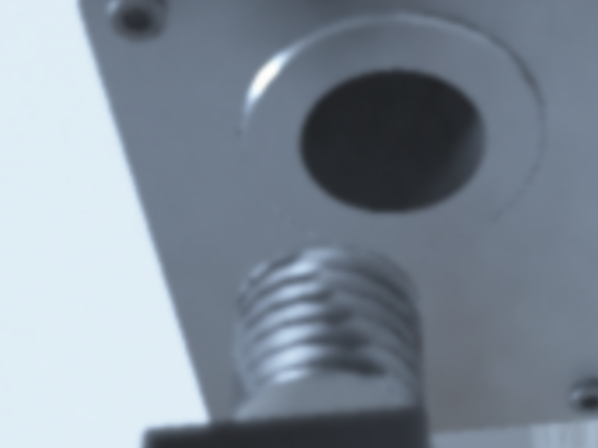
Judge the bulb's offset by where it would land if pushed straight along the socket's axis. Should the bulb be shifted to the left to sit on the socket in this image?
No

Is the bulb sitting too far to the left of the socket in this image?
Yes

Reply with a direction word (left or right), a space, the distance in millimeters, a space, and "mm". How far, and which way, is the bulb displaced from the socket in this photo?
left 6.3 mm

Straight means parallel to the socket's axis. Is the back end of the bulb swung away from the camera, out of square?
No

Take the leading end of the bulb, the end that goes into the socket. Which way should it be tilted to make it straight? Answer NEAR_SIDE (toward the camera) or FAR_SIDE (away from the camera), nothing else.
NEAR_SIDE
